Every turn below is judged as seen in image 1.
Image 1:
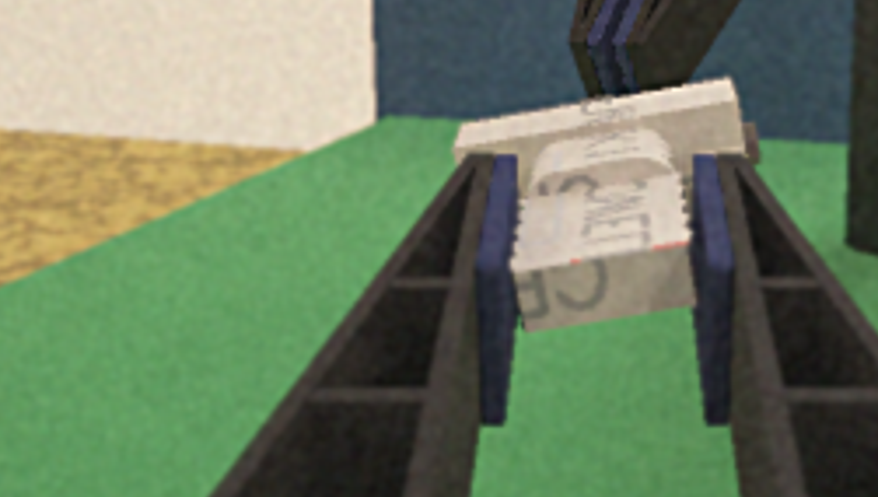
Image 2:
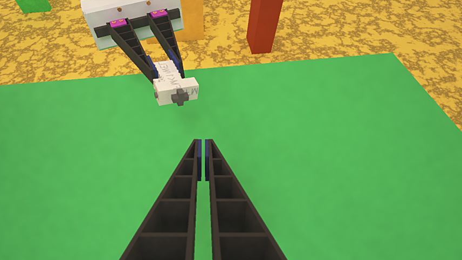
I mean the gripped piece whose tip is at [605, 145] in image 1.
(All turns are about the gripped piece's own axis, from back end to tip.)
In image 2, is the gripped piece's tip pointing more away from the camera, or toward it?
Toward

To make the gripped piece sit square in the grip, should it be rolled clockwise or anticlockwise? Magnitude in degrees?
Clockwise, 10°

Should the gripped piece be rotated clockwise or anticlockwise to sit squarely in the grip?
Clockwise
